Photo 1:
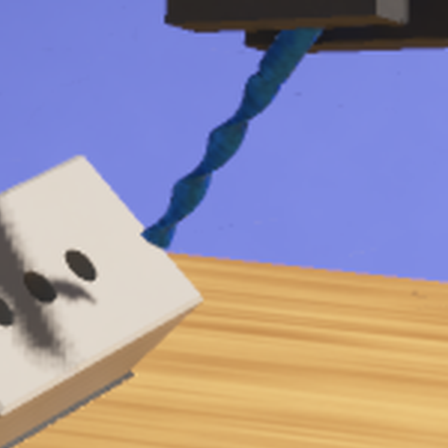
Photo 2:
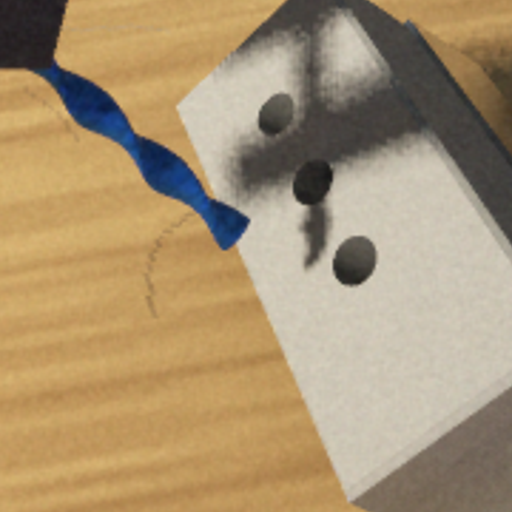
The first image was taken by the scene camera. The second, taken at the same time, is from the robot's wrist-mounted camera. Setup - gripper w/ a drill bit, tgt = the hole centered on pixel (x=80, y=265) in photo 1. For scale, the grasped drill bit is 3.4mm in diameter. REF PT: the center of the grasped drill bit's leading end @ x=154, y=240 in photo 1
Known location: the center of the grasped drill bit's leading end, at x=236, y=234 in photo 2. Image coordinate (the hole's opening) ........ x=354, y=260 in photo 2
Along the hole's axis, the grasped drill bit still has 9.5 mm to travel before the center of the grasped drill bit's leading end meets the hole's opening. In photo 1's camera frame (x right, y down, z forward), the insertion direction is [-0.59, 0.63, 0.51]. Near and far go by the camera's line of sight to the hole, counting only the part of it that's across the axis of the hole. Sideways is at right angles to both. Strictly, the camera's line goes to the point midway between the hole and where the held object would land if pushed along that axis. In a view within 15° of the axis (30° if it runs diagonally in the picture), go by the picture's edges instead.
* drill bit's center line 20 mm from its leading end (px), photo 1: x=239, y=118
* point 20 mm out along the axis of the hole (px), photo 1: x=198, y=148
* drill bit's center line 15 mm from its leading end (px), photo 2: x=107, y=121
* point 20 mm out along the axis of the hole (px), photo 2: x=179, y=163
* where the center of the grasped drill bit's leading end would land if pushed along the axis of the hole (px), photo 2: x=315, y=277
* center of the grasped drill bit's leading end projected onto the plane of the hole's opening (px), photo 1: x=98, y=295

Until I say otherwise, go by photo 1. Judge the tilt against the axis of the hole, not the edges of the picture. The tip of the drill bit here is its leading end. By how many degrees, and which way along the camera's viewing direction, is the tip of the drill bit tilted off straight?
11° away from the camera

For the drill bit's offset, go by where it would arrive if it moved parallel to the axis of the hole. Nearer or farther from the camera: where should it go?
farther

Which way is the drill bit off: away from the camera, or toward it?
toward

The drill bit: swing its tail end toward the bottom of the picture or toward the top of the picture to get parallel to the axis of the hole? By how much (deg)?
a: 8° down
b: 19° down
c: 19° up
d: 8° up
a

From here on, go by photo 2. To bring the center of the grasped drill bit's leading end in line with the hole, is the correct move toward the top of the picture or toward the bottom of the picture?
up

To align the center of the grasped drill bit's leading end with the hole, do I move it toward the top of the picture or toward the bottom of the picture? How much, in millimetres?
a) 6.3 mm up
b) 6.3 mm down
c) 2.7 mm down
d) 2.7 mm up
d
